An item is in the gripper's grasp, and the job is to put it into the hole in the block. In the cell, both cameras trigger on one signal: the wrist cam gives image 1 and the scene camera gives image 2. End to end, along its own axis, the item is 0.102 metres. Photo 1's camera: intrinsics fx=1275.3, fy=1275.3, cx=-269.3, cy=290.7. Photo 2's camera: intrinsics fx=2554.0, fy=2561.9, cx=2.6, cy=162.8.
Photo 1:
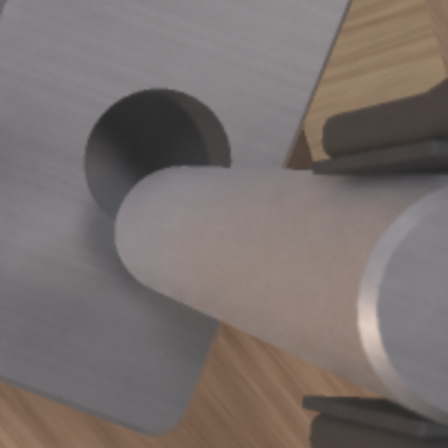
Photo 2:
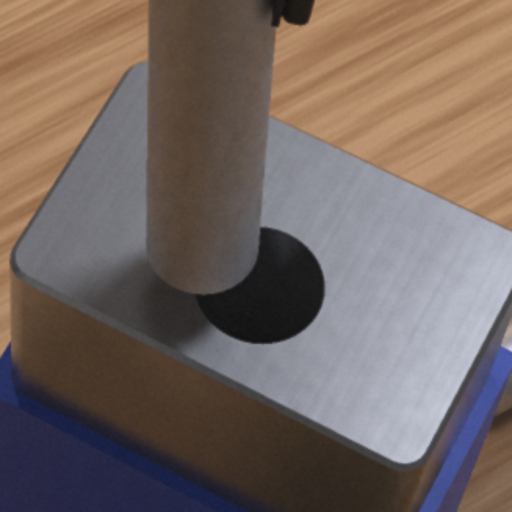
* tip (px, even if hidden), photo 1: (179, 230)
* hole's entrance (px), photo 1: (157, 161)
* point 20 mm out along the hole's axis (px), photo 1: (195, 156)
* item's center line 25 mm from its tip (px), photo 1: (223, 240)
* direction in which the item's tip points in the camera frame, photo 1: [0.11, -0.10, 0.99]
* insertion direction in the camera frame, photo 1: [0.05, -0.06, 1.00]
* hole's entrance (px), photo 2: (259, 284)
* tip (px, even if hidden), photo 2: (201, 248)
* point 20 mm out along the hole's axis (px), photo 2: (268, 233)
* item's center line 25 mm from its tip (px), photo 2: (205, 172)
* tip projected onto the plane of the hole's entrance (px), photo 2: (198, 277)
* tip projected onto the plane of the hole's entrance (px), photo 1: (158, 229)
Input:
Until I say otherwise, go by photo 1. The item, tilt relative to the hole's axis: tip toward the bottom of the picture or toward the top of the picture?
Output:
up
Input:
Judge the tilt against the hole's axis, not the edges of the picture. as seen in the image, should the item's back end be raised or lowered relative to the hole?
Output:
it should be raised.
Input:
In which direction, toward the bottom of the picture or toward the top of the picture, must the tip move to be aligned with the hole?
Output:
up
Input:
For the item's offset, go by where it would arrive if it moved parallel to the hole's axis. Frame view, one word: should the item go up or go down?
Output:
up
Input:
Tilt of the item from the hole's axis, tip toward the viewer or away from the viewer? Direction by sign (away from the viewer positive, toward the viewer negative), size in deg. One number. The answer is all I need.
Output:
3.3
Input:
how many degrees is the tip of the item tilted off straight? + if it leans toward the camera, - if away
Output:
-3.3°
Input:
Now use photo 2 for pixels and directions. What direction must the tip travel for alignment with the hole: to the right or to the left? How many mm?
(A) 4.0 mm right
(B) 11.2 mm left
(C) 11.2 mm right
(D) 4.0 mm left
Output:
C
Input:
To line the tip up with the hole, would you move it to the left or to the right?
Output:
right
